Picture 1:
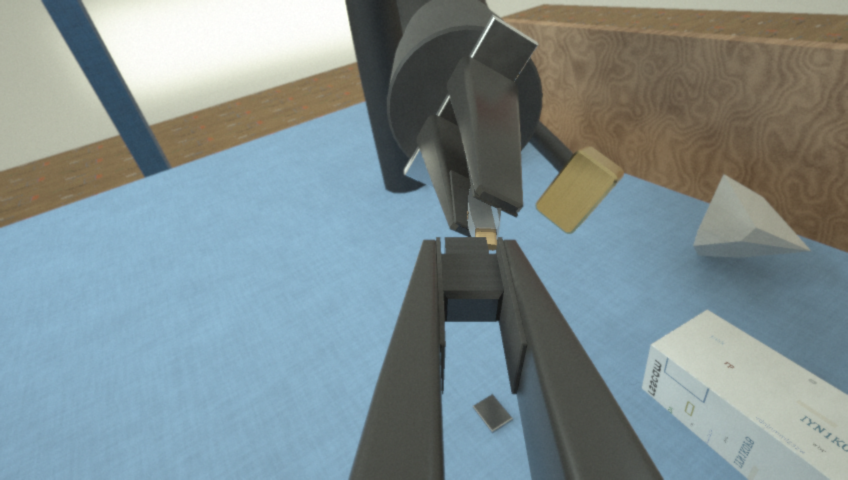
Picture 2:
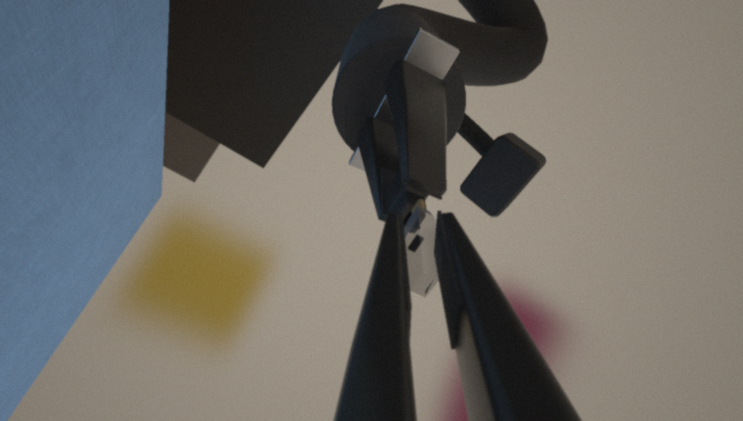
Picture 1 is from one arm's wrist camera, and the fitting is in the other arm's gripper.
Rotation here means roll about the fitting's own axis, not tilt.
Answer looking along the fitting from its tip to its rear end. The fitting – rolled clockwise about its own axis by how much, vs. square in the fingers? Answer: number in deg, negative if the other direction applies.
-29

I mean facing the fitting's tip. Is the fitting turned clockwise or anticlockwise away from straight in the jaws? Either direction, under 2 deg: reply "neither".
anticlockwise
